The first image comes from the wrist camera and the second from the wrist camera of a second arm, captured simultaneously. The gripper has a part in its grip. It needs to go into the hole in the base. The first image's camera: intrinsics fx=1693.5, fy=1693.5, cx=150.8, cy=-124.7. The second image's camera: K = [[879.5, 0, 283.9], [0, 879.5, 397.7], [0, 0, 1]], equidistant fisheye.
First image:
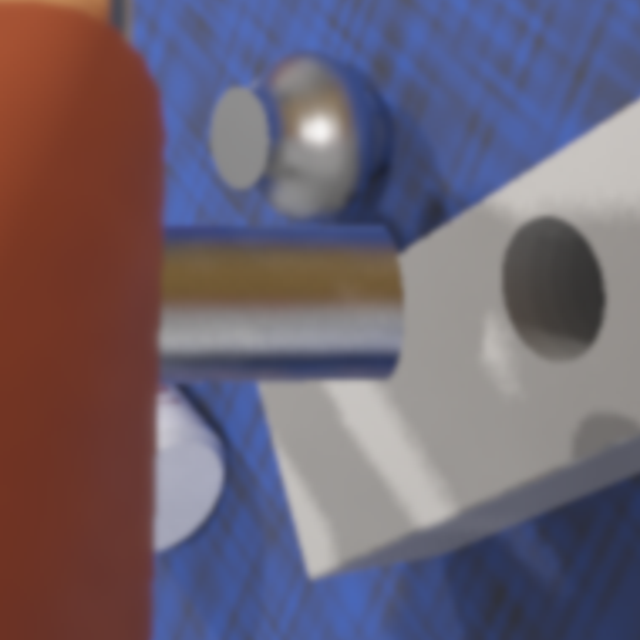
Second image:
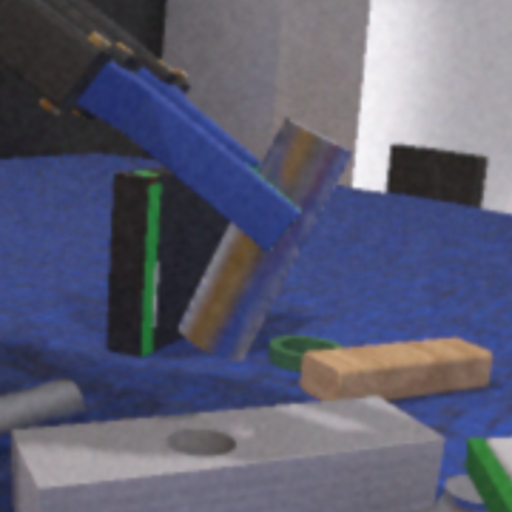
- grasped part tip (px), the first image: (380, 301)
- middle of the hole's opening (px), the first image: (551, 288)
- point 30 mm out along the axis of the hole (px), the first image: (350, 306)
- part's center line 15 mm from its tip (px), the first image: (247, 302)
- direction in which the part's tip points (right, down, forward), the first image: [0.99, 0.03, 0.16]
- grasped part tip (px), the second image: (211, 341)
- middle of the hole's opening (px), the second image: (201, 442)
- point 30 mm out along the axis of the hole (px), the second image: (208, 320)
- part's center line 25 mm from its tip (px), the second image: (261, 245)
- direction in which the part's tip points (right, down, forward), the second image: [-0.46, 0.83, 0.30]
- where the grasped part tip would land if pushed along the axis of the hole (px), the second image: (205, 442)
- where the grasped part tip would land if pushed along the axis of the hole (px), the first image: (545, 287)
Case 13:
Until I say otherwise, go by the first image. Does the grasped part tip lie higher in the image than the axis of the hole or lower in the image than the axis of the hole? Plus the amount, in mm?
0.2 mm higher
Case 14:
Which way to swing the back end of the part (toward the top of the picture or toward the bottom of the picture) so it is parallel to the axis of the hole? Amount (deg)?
4.3° down
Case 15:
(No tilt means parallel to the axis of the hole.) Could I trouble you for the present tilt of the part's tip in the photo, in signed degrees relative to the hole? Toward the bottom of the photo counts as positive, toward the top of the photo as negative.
+4.3°
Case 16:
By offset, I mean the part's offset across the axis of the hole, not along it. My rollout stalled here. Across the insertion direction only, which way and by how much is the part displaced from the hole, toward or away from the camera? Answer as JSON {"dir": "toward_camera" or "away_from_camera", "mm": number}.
{"dir": "away_from_camera", "mm": 1.0}
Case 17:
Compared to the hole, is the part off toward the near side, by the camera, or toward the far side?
Toward the far side, 1.0 mm.
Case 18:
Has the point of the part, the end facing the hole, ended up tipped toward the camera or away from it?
Toward the camera
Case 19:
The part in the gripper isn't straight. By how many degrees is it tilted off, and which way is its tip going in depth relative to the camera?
22.0°, tip toward the camera
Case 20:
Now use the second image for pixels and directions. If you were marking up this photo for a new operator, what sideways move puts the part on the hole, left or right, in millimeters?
Left, 1.0 mm
